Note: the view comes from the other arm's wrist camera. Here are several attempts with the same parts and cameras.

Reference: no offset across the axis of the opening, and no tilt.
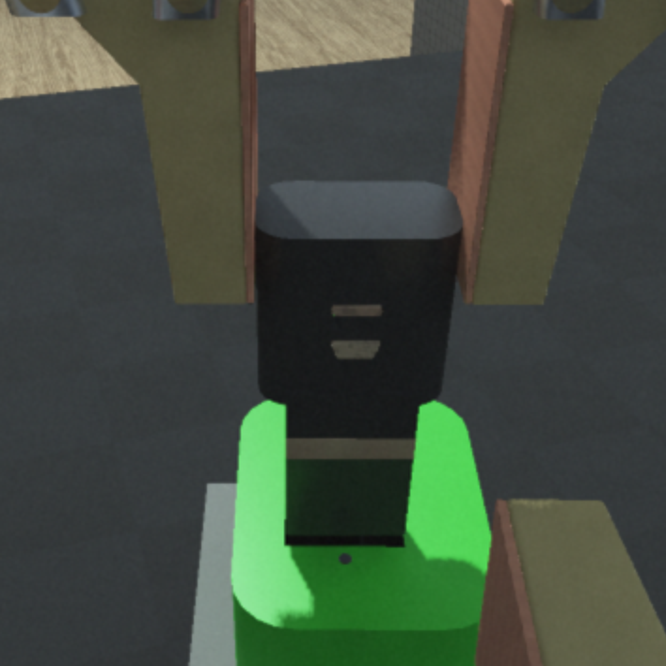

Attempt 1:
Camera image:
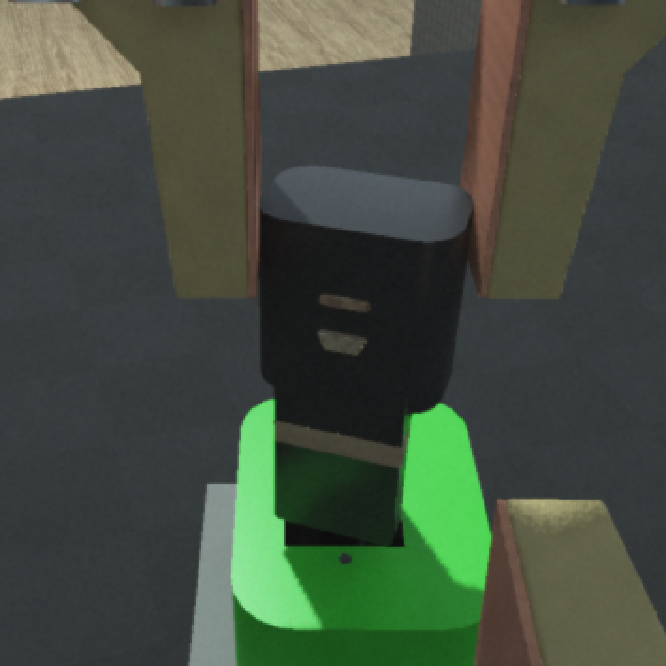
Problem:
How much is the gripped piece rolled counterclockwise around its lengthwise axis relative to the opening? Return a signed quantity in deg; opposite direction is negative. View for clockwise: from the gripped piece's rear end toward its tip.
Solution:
-19

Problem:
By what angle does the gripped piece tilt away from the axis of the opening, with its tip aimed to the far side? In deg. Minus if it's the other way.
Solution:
0

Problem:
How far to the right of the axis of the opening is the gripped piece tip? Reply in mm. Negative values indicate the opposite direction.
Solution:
1.0

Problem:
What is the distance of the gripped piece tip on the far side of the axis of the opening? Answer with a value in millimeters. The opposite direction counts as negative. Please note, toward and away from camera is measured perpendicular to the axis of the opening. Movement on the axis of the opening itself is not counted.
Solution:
-1.6
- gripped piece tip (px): (348, 494)
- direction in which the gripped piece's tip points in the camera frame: [0.00, 0.78, 0.62]
